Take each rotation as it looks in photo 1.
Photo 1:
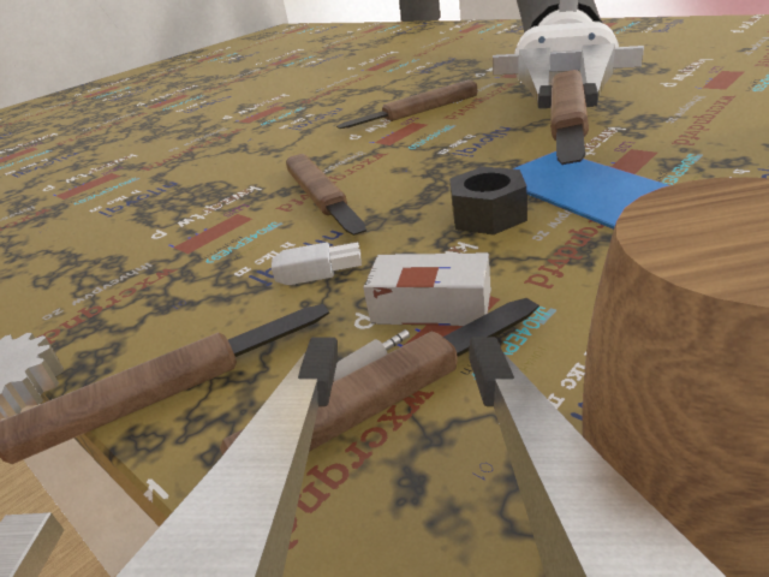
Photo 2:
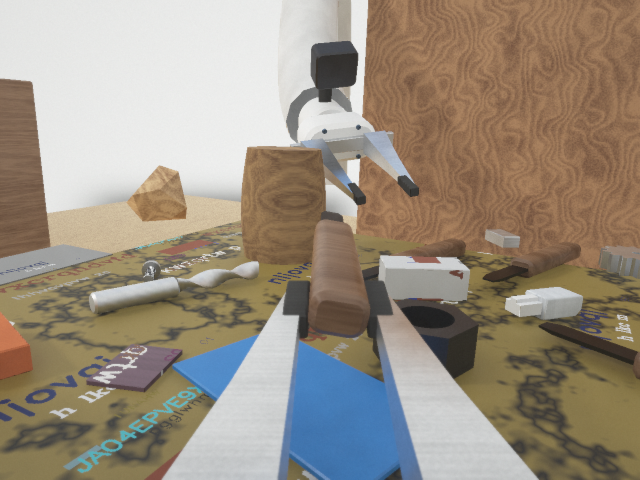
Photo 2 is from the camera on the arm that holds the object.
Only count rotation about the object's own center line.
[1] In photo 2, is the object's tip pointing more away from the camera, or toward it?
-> away
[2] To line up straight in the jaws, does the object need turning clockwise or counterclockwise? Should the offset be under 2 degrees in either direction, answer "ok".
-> clockwise
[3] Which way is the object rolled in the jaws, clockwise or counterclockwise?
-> counterclockwise
